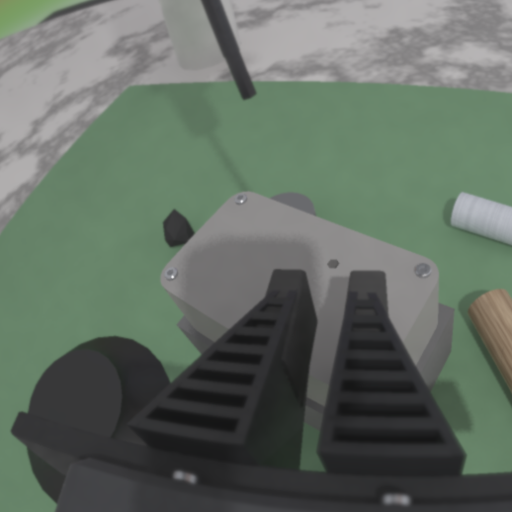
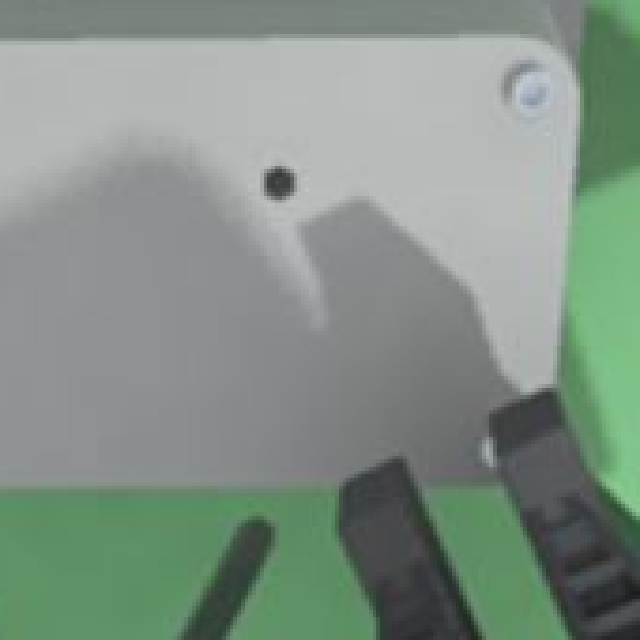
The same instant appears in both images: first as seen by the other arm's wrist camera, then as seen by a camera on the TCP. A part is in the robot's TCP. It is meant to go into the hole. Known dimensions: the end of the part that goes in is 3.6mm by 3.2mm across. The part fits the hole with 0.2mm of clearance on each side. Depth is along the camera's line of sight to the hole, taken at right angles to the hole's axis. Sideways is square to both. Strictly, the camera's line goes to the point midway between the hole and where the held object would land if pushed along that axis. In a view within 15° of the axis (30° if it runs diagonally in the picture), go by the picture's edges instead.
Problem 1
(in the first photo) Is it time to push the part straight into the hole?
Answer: Not yet. Tilt the part's back end 7.4° right and 8.2° to the near side, pivoting on its tip. Move the part 9.0 mm right and 7.2 mm to the far side. Then guide it straight in.

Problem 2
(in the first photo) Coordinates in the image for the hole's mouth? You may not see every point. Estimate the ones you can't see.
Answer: (333, 263)

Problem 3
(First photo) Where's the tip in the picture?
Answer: (249, 96)

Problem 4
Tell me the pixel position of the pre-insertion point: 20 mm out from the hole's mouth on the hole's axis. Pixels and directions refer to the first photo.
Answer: (321, 221)

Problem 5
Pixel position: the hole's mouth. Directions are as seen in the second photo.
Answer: (279, 183)

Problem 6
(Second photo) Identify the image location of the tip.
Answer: (257, 533)

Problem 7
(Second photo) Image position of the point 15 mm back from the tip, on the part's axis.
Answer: (220, 604)

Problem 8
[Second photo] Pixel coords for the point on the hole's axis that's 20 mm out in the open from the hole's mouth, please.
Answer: (276, 237)

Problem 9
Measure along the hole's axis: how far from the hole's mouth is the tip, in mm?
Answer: 68.6 mm

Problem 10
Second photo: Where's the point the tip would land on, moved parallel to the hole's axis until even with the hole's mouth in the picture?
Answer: (271, 287)

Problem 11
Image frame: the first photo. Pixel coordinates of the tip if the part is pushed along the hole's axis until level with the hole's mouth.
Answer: (311, 289)
